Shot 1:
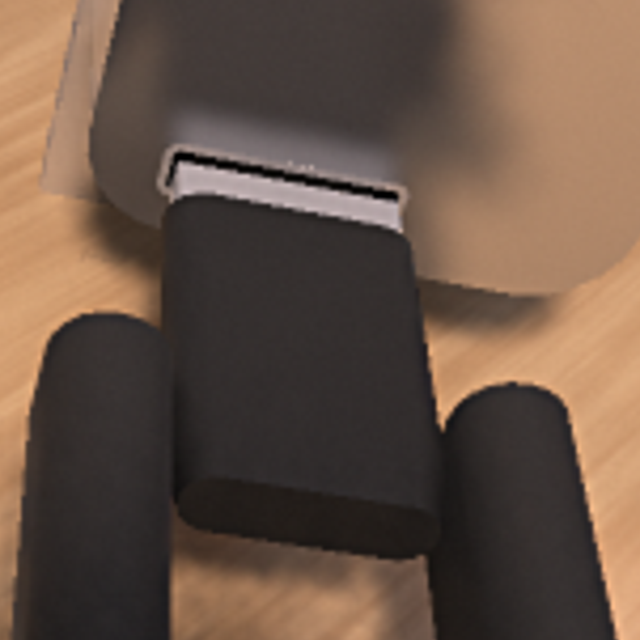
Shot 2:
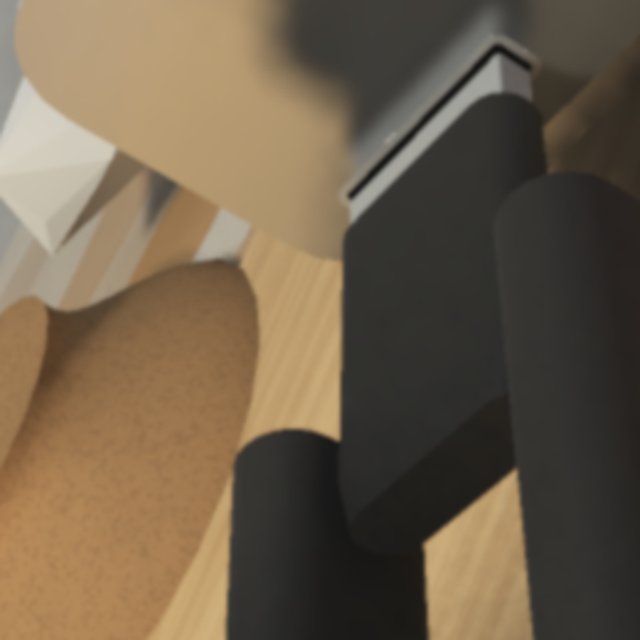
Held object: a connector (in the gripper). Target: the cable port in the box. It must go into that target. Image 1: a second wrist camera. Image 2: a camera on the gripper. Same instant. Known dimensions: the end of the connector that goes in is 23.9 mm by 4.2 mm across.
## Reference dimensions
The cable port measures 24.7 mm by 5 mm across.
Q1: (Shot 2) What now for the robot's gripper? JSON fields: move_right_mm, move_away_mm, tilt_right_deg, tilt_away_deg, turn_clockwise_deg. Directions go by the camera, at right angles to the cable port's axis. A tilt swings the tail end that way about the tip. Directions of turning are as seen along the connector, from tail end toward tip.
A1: {"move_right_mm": -0.1, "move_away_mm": 0.0, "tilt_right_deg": 0, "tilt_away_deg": 0, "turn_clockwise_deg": 0}
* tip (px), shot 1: (284, 196)
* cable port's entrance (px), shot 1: (283, 189)
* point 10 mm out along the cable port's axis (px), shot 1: (287, 249)
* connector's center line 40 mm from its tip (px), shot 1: (305, 468)
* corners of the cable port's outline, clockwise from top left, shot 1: (174, 149), (401, 192), (387, 228), (164, 187)
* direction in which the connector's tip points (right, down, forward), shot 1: [0.00, -0.70, 0.71]
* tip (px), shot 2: (437, 139)
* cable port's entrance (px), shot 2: (436, 133)
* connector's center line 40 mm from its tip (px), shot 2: (449, 424)
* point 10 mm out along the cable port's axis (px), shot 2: (438, 195)
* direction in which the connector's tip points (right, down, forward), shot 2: [0.02, -0.71, 0.71]
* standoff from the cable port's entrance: 0.11 cm
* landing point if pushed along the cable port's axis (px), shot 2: (437, 132)
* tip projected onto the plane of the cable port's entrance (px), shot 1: (283, 190)
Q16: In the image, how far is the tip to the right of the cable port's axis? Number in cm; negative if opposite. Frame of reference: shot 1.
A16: 0.01
